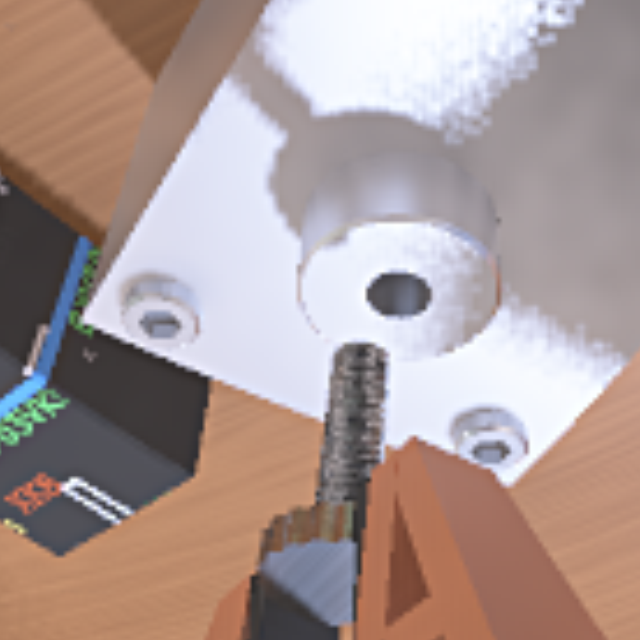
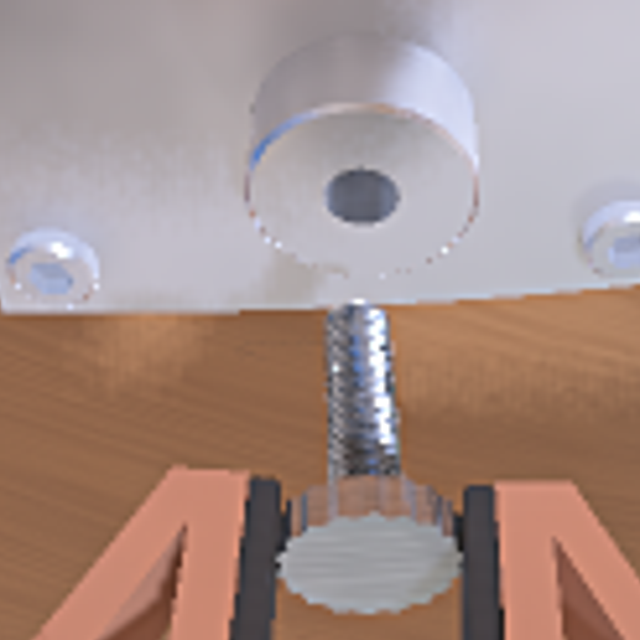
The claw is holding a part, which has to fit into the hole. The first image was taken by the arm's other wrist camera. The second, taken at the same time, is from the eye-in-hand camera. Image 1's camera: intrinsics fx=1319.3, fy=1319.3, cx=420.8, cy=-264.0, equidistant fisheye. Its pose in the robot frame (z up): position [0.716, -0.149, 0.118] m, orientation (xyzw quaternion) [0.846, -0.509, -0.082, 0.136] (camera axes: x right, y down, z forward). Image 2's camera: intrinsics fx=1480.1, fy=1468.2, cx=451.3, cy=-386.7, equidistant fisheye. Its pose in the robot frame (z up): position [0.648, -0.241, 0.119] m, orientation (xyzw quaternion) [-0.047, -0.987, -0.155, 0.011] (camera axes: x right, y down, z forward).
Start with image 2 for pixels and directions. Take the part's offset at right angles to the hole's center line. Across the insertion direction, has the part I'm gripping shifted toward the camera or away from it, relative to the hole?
It has shifted away from the camera.
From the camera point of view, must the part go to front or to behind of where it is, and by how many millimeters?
To front, 3.0 mm
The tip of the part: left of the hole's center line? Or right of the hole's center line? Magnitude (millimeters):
0.1 mm left
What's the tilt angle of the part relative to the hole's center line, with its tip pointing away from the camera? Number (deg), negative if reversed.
-1
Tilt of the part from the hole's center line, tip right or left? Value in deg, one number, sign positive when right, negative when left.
-3
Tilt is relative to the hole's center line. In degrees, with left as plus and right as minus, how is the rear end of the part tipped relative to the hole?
-3°
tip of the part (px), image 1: (361, 358)
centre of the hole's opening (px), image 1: (398, 295)
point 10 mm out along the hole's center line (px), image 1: (397, 393)
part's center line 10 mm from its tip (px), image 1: (350, 473)
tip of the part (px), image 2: (357, 321)
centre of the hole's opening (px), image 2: (361, 197)
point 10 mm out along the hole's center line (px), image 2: (359, 304)
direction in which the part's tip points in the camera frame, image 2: [-0.08, -0.31, 0.95]
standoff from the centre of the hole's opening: 8.5 mm
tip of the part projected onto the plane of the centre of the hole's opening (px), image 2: (359, 231)
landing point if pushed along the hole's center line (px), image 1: (366, 276)
